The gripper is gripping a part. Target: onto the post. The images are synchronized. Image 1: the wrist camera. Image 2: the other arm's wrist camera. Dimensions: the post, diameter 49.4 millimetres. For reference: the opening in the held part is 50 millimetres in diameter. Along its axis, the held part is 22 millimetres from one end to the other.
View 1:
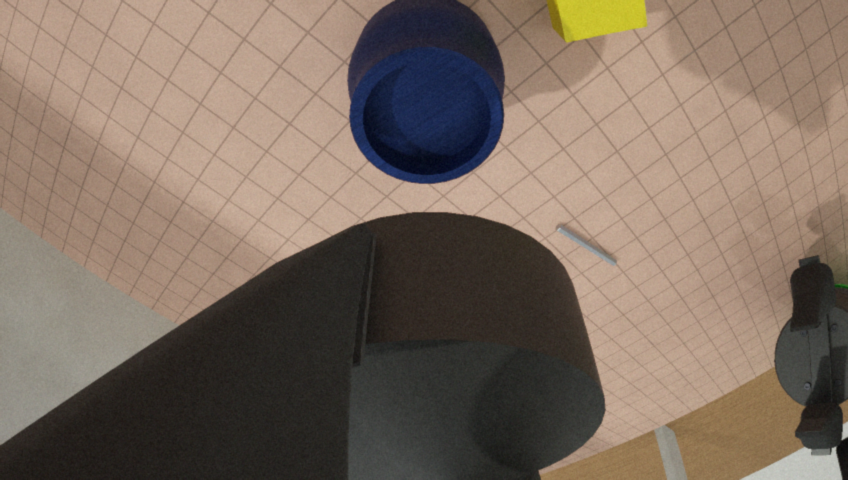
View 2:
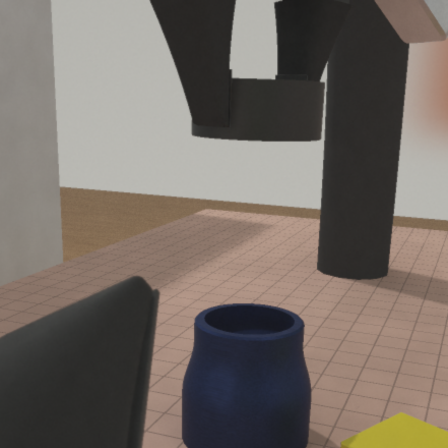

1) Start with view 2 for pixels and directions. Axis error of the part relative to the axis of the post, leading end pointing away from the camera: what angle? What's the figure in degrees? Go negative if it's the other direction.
-0.2

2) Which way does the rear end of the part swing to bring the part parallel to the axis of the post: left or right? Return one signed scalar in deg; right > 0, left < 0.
-0.2
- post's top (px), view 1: (426, 122)
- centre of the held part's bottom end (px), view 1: (429, 327)
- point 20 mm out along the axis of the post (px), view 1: (427, 154)
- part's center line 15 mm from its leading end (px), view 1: (430, 400)
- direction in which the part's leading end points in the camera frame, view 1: [0.00, -0.67, 0.75]
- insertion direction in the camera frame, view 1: [0.00, -0.67, 0.74]
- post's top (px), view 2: (249, 319)
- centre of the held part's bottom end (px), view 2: (256, 137)
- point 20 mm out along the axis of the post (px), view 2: (251, 275)
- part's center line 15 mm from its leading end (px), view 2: (257, 98)
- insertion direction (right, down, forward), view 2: [-0.03, 0.95, 0.30]
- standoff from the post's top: 79.1 mm
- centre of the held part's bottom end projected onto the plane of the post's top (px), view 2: (248, 319)
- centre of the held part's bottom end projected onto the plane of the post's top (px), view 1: (426, 122)
